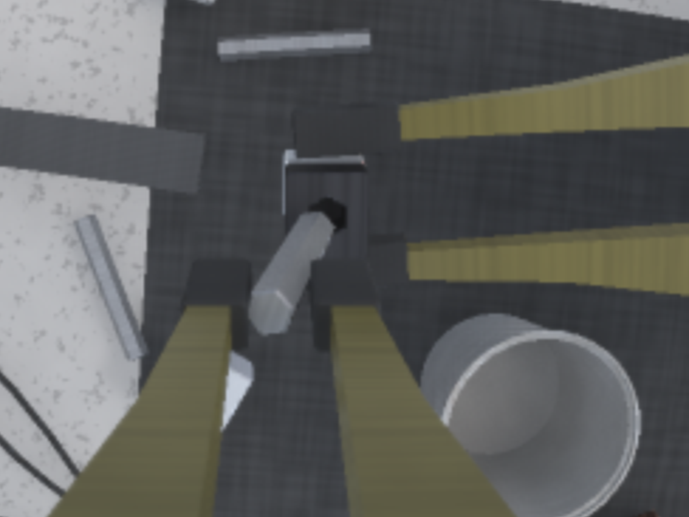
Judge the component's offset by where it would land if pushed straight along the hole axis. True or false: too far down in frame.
True
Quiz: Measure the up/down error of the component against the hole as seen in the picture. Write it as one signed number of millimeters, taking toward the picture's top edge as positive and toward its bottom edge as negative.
-1.2 mm
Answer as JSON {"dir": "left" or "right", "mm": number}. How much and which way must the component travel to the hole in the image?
{"dir": "right", "mm": 2.4}
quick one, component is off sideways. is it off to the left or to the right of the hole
to the left
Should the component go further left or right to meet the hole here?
right
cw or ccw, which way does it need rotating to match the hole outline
ccw
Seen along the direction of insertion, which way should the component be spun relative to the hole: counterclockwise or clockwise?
It should be spun counterclockwise.
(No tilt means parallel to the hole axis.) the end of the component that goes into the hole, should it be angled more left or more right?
left
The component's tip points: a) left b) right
b
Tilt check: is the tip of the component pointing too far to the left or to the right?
right
